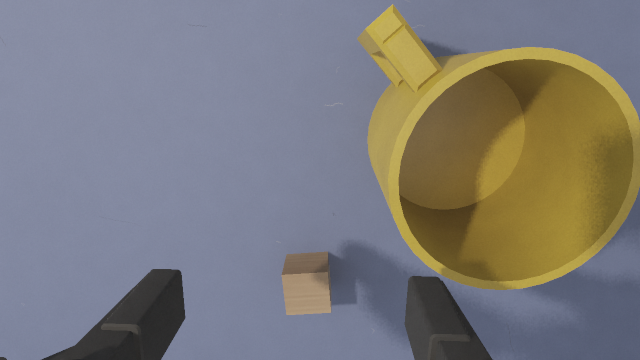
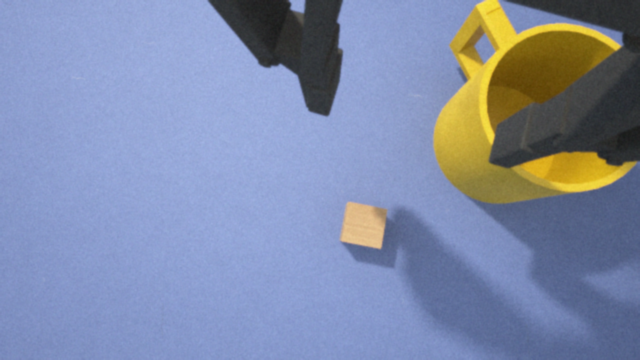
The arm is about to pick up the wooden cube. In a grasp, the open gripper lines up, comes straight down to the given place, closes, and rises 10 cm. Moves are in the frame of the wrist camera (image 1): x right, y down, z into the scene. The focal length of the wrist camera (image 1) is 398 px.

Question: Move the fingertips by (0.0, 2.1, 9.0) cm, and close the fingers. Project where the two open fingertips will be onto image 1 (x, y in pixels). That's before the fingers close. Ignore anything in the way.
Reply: (241, 284) and (370, 288)

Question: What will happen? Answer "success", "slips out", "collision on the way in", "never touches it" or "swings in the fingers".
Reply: success
